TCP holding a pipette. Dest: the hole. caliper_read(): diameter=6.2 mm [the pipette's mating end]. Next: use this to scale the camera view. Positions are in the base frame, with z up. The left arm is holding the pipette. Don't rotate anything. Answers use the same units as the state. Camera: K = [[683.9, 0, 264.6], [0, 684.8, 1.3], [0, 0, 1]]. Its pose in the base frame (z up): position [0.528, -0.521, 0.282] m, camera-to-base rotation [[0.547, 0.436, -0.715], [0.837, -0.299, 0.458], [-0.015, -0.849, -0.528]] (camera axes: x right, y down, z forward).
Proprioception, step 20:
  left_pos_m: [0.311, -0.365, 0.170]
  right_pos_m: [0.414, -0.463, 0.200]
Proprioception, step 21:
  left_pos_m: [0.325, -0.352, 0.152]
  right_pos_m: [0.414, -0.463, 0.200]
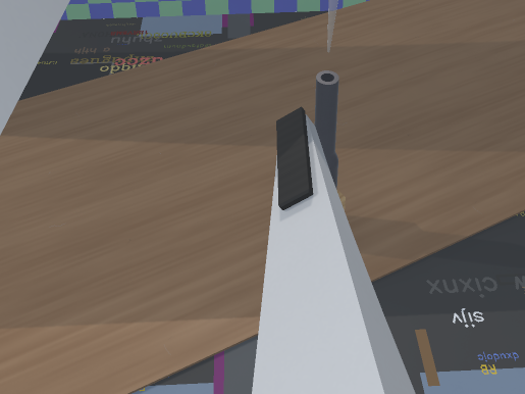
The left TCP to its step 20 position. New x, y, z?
[0.311, -0.365, 0.170]
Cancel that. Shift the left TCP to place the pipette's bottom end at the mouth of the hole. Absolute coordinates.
[0.324, -0.351, 0.136]
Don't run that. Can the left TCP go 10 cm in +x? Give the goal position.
[0.425, -0.352, 0.152]
